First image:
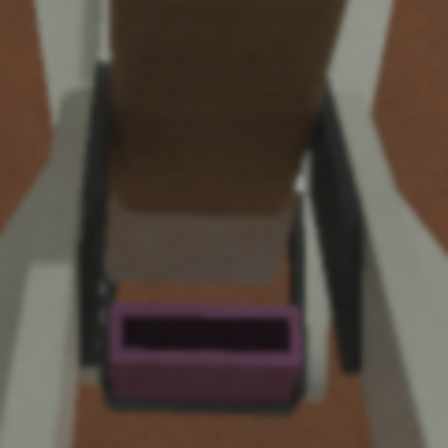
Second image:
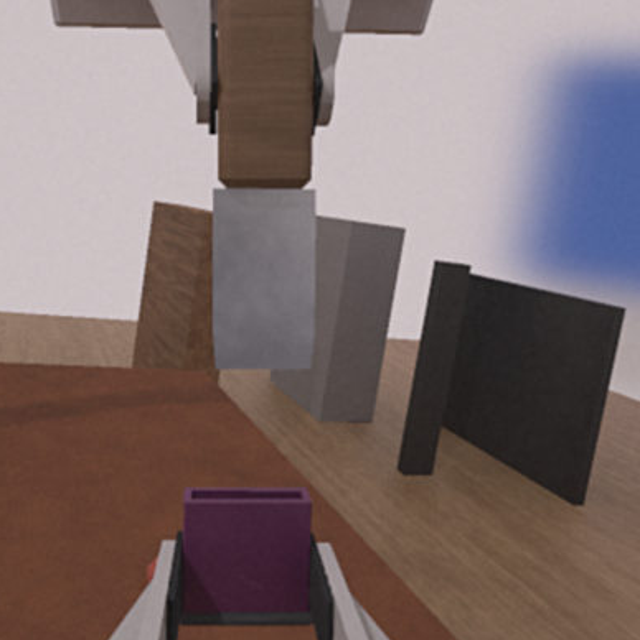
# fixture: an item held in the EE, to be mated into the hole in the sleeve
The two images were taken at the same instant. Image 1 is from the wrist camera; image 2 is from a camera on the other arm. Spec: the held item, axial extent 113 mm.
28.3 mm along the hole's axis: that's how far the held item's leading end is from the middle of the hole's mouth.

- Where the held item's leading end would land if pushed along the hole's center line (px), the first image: (184, 332)
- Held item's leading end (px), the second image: (263, 368)
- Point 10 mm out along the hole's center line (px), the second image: (247, 450)
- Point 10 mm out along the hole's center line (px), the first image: (208, 316)
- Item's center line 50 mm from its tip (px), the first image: (206, 143)
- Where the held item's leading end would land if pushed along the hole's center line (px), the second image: (260, 495)
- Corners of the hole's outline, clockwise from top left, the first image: (121, 314), (289, 318), (291, 353), (120, 349)
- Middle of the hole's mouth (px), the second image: (246, 495)
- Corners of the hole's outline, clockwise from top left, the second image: (191, 490), (300, 490), (303, 499), (190, 499)
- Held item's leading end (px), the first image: (189, 279)
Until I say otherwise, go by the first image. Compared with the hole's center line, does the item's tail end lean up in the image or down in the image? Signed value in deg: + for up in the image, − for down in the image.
0
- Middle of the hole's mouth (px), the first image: (205, 333)
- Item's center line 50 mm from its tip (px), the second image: (264, 136)
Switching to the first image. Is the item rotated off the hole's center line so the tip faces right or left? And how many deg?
Left, 1°
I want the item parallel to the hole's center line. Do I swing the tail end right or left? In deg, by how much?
Left, 1°
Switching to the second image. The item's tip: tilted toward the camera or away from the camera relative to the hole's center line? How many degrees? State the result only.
Away, 1°
